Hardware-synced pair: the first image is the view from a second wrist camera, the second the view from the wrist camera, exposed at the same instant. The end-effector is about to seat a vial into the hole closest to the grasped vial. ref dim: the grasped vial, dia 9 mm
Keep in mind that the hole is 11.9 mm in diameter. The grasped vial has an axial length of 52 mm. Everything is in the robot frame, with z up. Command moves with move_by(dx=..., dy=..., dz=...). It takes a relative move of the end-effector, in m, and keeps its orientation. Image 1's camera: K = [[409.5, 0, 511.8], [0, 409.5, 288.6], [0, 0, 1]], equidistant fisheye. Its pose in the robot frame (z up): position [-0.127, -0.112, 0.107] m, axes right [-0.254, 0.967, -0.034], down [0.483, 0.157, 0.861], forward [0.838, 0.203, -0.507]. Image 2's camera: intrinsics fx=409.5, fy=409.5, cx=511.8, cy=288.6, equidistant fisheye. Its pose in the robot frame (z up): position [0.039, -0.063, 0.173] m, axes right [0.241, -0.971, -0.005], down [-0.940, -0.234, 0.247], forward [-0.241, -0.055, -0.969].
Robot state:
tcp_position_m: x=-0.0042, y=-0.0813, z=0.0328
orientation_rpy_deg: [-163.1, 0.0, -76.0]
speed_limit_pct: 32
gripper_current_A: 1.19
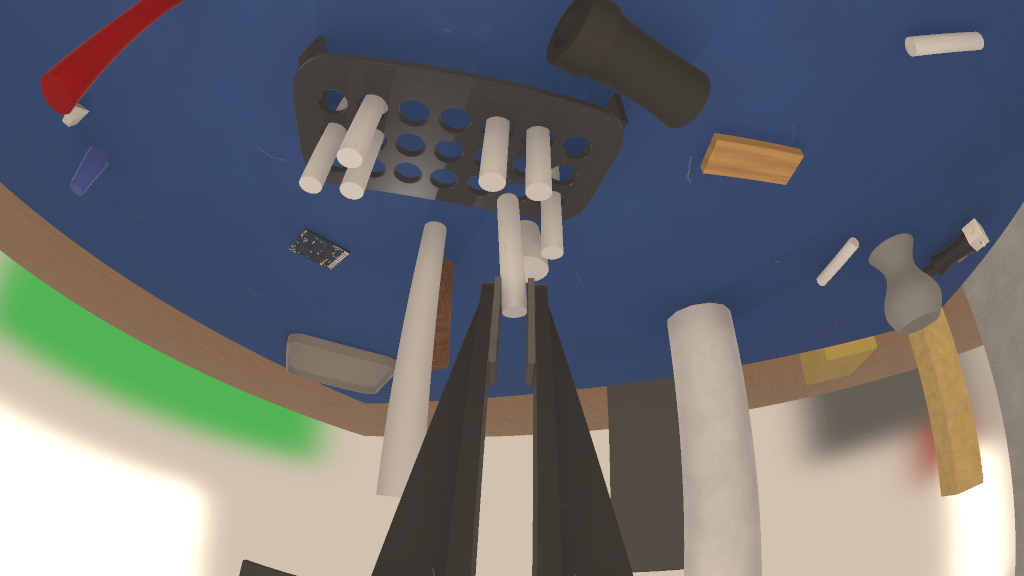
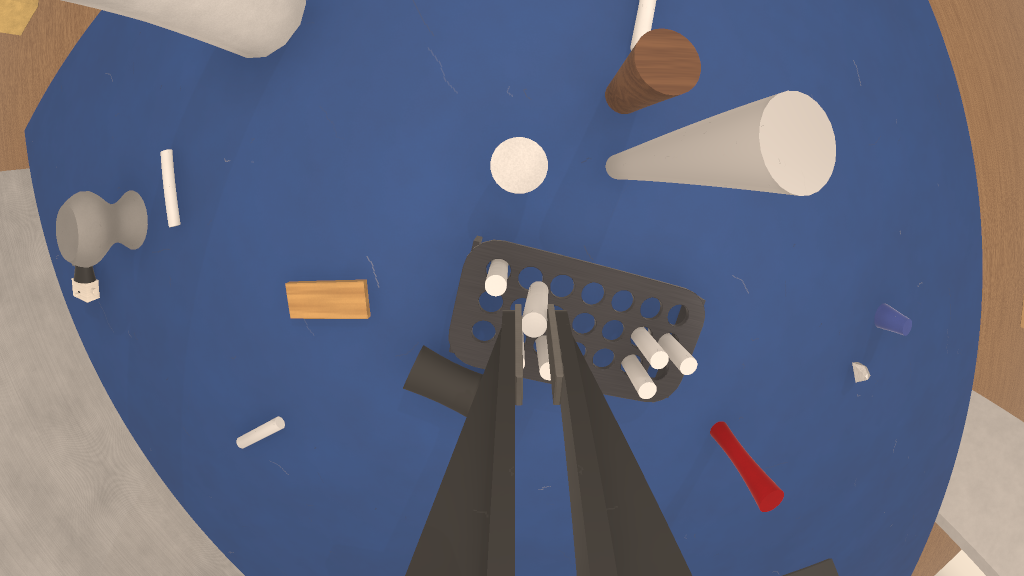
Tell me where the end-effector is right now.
x=-0.0042, y=-0.0813, z=0.0328

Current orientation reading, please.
[-163.1, 0.0, -76.0]

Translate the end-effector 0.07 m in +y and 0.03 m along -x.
move_by(dx=-0.0300, dy=0.0700, dz=0.0000)
